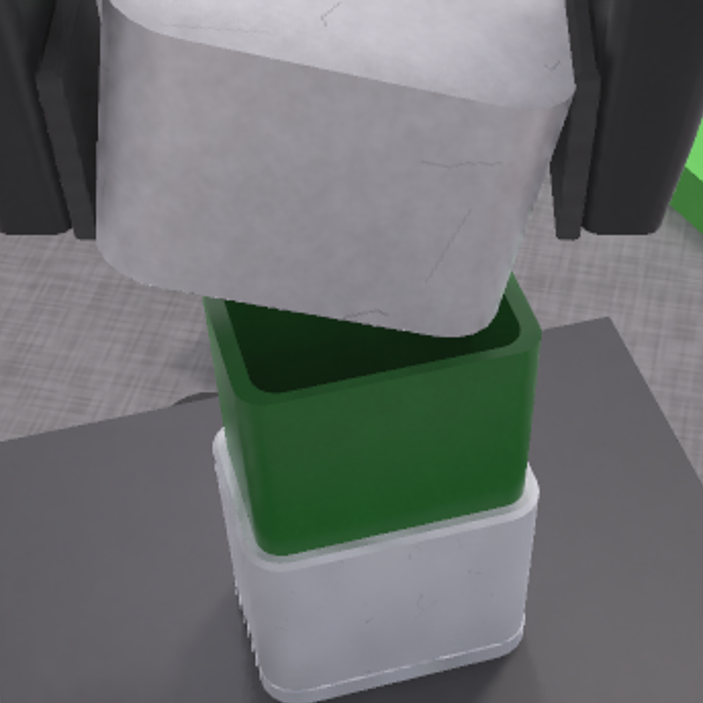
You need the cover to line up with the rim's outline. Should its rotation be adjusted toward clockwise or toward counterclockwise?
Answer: It should be adjusted toward counterclockwise.
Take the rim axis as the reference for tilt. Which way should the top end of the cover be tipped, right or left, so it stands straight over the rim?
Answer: It should be tipped left.
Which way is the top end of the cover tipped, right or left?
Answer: It's tipped right.
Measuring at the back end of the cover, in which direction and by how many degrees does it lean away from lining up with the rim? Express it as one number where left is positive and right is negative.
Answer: -13°
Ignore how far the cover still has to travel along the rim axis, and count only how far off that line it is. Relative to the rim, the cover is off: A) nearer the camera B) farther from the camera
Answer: B
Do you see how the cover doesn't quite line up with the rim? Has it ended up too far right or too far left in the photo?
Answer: It's ended up too far left.
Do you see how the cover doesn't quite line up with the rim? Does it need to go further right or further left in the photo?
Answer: It needs to go further right.
